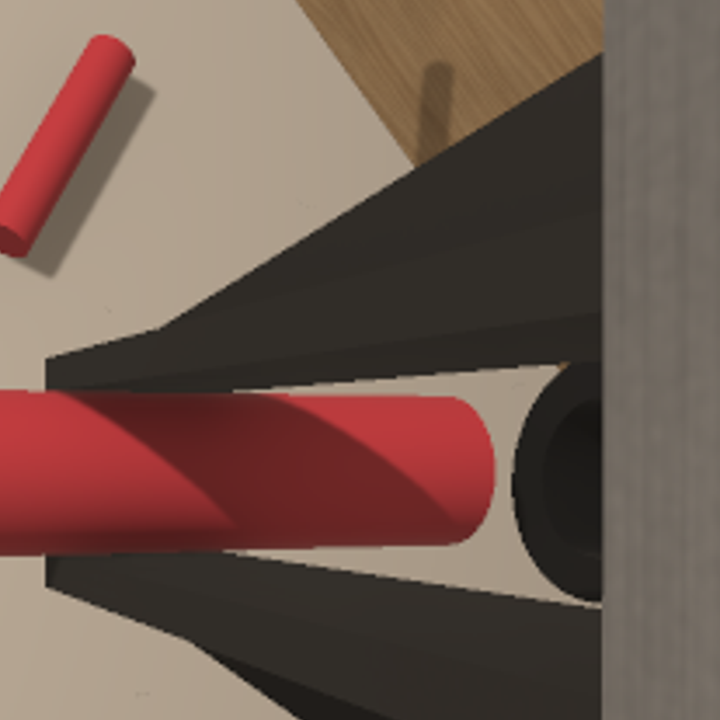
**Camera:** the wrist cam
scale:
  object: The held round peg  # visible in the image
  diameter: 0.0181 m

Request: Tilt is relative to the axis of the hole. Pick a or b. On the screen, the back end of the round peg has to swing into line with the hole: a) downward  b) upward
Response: b

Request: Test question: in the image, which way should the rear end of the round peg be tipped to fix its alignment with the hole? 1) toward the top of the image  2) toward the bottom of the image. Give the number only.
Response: 1

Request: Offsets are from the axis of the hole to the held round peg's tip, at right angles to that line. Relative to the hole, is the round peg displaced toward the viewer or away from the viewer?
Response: Away from the viewer
